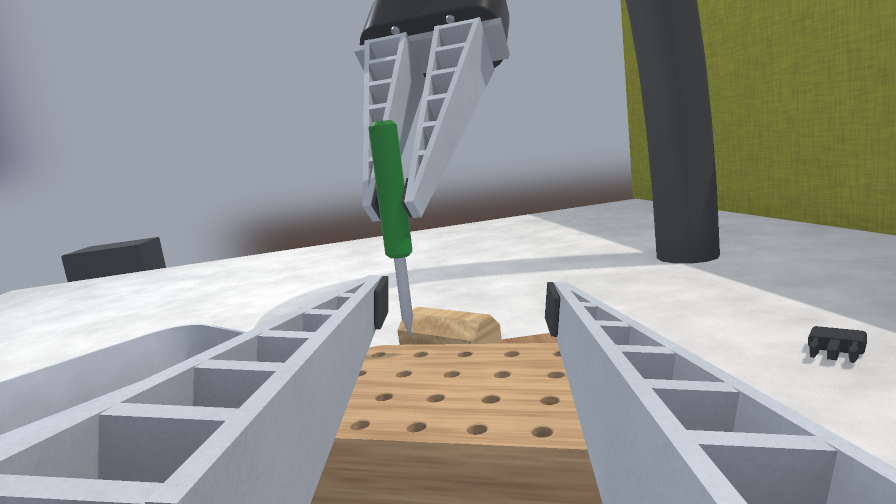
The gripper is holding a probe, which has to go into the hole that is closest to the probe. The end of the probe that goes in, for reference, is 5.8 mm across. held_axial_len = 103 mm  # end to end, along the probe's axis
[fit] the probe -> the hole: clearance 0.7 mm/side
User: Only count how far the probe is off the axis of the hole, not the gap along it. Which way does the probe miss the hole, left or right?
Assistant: left
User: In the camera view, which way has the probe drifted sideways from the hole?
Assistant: To the left
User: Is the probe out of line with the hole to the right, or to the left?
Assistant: left
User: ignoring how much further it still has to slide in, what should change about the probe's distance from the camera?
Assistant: make it closer
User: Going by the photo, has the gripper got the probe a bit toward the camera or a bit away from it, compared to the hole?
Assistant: A bit away from the camera, 3.2 mm.
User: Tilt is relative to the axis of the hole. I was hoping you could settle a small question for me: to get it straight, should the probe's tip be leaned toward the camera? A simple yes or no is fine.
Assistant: No
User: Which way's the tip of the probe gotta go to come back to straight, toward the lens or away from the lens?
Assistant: Away
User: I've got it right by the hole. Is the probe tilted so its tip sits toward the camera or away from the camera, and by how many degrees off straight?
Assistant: Tip toward the camera, 2°
